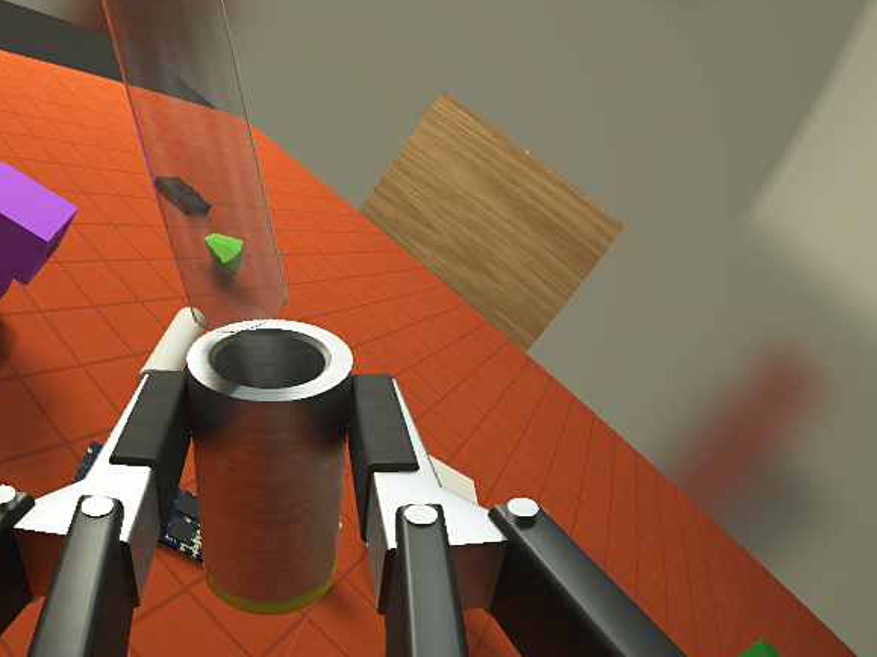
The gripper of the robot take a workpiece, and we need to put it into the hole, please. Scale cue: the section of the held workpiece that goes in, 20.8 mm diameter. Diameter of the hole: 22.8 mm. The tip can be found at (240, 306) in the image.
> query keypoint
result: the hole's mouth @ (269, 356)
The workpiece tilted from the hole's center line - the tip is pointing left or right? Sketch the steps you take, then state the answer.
Tip at (240, 306)
50 mm back along its center line: (181, 78)
If it were straight, that would be at (238, 67)
The difference has a component of 54.9 px left
At about 5.33 px/mm, that's 54.9 / 5.33 = 10.3 mm
Its tail end leans asin(10.3 / 50) = 12° that way, so its tip points right
=> right
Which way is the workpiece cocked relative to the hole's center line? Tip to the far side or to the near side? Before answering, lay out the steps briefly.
If it were straight, the workpiece would be seen about 65° from end-on
It's seen about 58° from end-on
Its tail end leans 65 - 58 = 7° to the near side, so its tip points to the far side
=> far side
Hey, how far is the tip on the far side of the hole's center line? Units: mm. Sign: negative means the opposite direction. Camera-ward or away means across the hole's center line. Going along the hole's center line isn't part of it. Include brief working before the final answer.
Tip at (240, 306), hole at (269, 356)
Gap along the axis ≈ 6.5 mm
Pushed straight in, it lands at (241, 333)
Its miss has a component of 22.3 px to the far side
Scale that way ≈ 2.26 px/mm
Offset = 22.3 / 2.26 = 9.9 mm
=> 9.9
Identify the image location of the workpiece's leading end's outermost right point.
(283, 298)
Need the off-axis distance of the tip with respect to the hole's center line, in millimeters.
11.5 mm
